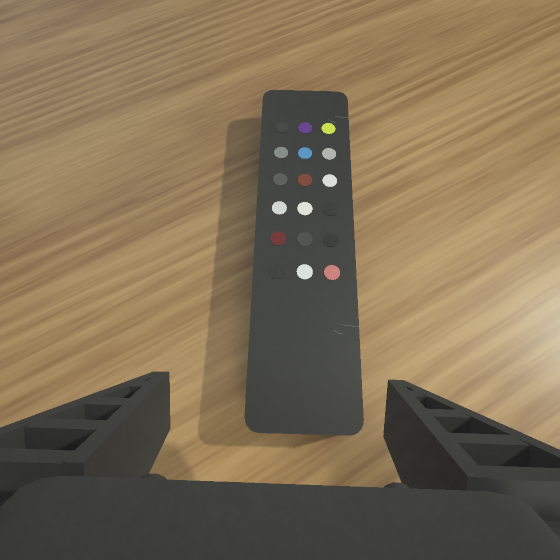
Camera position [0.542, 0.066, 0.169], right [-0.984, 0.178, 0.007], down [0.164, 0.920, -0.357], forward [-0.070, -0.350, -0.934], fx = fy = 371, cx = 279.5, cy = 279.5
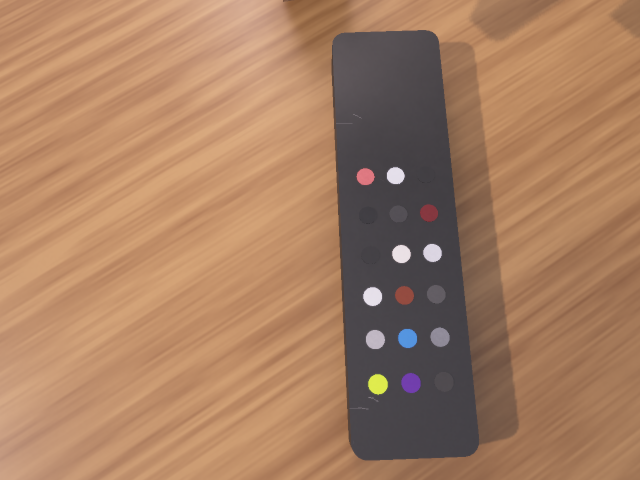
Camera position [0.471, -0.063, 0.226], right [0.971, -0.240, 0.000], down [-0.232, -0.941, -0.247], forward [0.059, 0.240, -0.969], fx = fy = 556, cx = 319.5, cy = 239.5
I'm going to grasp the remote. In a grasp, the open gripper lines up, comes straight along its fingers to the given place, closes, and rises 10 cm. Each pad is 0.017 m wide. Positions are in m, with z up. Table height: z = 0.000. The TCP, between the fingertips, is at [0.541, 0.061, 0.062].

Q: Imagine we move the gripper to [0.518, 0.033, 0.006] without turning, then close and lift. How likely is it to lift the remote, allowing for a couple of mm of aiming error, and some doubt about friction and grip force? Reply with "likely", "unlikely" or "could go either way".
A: could go either way

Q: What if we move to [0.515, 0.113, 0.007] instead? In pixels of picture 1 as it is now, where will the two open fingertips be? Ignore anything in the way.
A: [290, 539] and [451, 545]

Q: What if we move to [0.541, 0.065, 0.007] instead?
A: [206, 417] and [351, 422]
